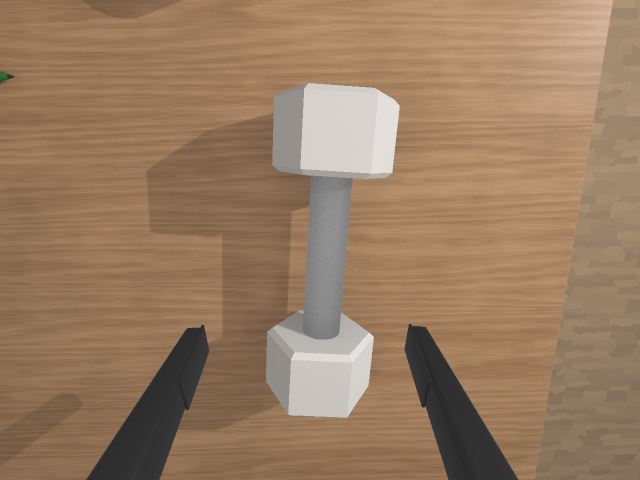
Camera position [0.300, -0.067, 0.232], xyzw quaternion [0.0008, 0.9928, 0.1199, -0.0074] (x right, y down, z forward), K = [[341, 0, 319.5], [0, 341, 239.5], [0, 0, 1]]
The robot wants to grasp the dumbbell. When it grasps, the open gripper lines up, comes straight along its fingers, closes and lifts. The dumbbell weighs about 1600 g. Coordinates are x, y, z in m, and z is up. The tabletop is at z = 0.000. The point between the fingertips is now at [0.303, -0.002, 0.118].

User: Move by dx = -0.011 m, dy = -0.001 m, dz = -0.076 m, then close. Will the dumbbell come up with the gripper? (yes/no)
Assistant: no

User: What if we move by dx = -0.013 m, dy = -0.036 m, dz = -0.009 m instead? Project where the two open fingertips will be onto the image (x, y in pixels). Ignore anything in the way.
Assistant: [241, 237] and [440, 236]

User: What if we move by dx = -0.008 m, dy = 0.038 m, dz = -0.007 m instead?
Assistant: [238, 412] and [415, 410]
